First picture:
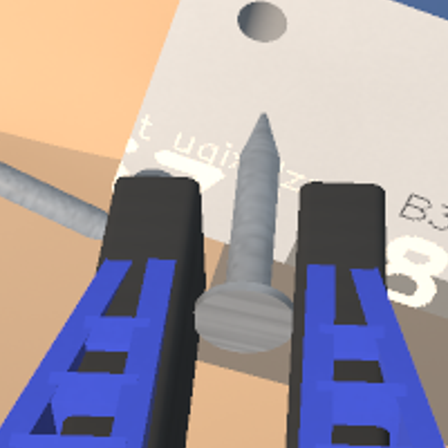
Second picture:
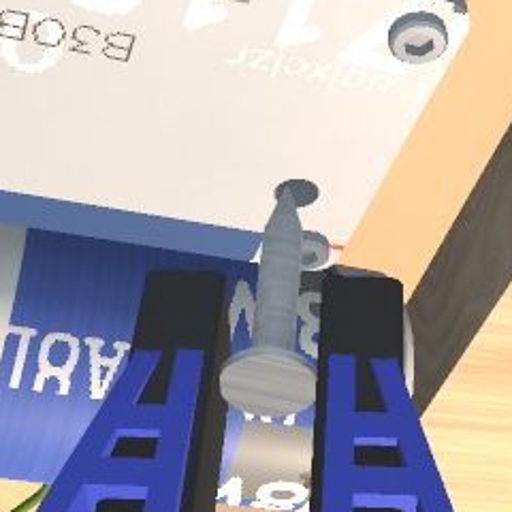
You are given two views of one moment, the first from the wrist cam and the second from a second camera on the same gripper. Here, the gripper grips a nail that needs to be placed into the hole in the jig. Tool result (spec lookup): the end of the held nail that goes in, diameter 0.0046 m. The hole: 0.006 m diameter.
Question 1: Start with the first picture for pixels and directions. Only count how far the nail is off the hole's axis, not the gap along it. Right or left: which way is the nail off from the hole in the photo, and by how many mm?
Right, 2.8 mm
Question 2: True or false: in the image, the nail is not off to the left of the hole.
True
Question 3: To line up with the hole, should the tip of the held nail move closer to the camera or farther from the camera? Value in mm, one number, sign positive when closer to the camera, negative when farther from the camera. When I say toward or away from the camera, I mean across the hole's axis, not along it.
8.3
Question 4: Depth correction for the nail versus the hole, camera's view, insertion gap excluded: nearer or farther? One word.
nearer
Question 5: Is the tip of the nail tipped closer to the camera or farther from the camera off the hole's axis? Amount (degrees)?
5° closer
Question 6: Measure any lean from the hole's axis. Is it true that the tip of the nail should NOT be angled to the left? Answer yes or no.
yes
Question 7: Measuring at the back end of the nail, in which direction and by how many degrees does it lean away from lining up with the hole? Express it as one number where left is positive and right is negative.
-6°
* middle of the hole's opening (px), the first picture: [262, 21]
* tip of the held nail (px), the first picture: [263, 114]
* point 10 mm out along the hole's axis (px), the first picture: [248, 74]
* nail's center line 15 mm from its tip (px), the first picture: [254, 217]
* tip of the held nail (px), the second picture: [287, 189]
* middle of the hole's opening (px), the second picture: [296, 193]
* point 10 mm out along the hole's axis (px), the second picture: [298, 257]
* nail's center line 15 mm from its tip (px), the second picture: [278, 287]
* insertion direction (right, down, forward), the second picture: [-0.06, -0.66, 0.75]
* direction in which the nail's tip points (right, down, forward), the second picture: [0.02, -0.58, 0.81]
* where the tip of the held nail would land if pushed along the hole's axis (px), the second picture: [286, 149]
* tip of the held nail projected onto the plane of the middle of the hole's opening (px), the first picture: [271, 80]
